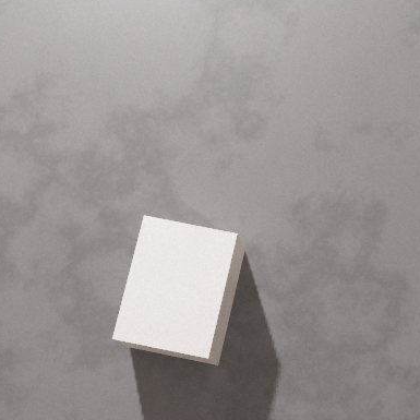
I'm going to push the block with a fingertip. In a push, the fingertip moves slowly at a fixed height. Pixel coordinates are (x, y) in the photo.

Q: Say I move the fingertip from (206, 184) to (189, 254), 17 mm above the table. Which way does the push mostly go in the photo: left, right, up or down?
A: down

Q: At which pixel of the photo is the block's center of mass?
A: (181, 292)

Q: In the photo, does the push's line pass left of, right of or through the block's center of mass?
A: Through it

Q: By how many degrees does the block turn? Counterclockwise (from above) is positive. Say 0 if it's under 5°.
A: 0
